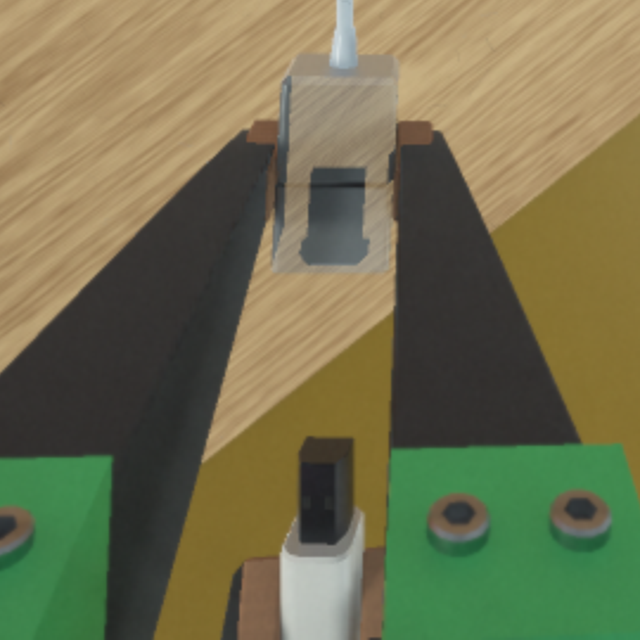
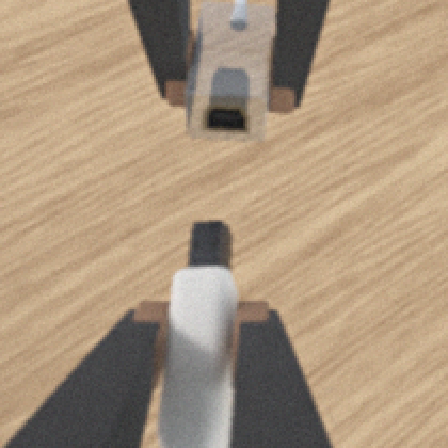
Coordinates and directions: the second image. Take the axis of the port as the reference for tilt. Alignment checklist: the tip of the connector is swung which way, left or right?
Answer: left
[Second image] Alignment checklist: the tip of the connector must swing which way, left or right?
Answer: right
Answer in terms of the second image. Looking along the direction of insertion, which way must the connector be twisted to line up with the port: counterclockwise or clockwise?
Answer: clockwise
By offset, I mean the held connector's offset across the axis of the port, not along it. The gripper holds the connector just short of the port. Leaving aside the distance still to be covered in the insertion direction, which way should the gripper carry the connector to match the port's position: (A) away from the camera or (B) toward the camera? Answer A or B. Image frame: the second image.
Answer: A
